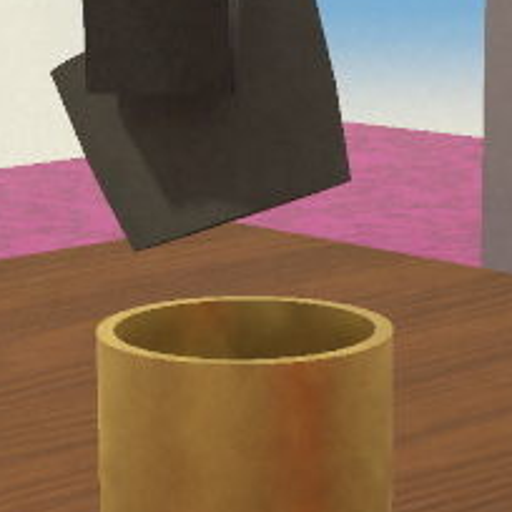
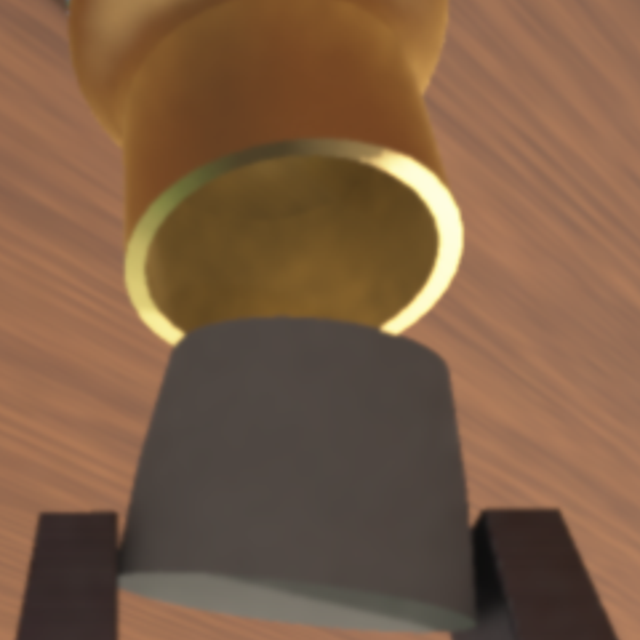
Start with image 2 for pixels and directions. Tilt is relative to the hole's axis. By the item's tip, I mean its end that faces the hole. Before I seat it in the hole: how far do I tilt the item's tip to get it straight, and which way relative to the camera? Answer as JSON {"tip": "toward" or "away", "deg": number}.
{"tip": "away", "deg": 17}
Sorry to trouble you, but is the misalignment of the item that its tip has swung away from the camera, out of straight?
No
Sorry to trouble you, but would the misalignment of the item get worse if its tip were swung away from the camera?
No
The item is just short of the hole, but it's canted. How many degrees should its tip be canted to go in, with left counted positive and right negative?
+12°
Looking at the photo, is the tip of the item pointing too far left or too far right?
It's pointing too far right.
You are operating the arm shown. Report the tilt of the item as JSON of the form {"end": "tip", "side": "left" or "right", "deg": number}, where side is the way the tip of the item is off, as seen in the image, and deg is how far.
{"end": "tip", "side": "right", "deg": 12}
